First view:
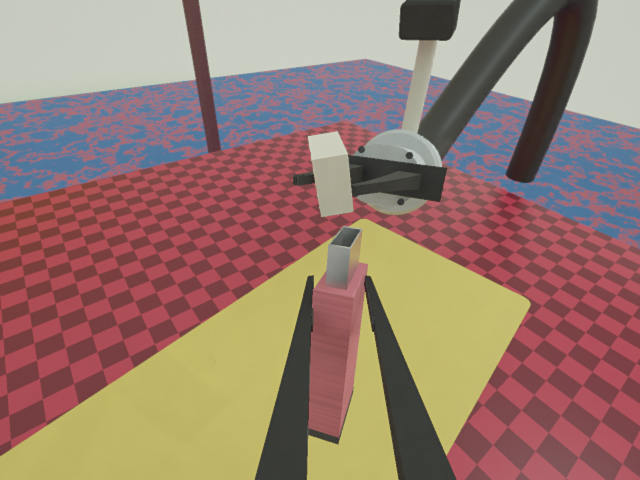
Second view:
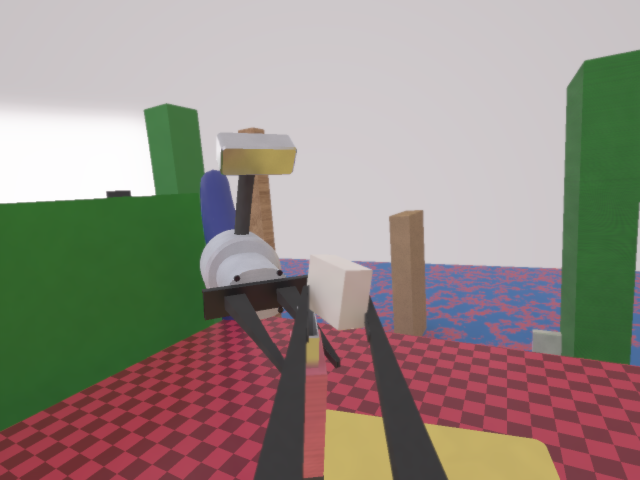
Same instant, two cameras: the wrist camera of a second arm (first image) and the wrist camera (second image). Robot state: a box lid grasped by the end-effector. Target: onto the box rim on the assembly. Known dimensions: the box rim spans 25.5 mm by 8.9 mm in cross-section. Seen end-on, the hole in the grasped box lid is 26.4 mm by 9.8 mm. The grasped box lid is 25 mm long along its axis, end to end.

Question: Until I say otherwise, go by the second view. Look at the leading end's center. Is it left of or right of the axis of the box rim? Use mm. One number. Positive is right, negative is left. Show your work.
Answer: Leading end at (332, 316), box rim at (307, 321)
Gap along the axis ≈ 11.9 mm
Pushed straight on, it lands at (331, 337)
Its miss has a component of 24.7 px right
Scale that way ≈ 2.08 px/mm
Offset = 24.7 / 2.08 = 11.9 mm
Answer: 11.9
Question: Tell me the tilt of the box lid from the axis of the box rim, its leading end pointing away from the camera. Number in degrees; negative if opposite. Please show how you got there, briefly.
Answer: If it were straight, the box lid would be seen about 54° from end-on
It's seen about 70° from end-on
Its back end leans 70 - 54 = 16° away from the camera, so its leading end points toward the camera
Answer: -16
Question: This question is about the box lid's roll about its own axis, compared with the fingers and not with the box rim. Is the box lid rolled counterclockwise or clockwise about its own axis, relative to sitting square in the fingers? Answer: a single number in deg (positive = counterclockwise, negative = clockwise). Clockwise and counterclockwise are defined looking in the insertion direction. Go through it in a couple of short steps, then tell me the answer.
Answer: Across its leading end, its midline runs from (319, 317) to (345, 315)
Square in the fingers, that would run from (317, 314) to (347, 317)
So it's rolled about 28° counterclockwise
Answer: 28
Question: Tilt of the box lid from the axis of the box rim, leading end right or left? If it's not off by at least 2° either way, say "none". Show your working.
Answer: Leading end at (332, 316)
20 mm back along its center line: (338, 272)
If it were straight, that would be at (334, 277)
The difference has a component of 4.1 px right
At about 2.3 px/mm, that's 4.1 / 2.3 = 1.8 mm
Its back end leans asin(1.8 / 20) = 5° that way, so its leading end points left
Answer: left
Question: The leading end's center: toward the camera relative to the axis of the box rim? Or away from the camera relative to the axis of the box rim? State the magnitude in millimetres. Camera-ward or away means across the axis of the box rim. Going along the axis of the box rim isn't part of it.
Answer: toward, 11.7 mm
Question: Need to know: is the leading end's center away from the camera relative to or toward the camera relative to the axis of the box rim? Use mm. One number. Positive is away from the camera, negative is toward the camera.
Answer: -11.7
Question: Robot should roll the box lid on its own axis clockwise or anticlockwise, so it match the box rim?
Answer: clockwise
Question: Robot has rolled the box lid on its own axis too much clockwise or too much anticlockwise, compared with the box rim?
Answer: anticlockwise
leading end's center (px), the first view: (333, 198)
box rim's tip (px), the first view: (346, 236)
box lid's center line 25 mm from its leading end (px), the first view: (326, 144)
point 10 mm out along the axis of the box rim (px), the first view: (348, 213)
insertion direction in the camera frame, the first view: [-0.06, 0.93, 0.36]
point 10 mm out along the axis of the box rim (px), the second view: (307, 304)
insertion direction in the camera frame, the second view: [-0.02, 0.92, 0.40]
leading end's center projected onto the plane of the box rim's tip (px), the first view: (331, 223)
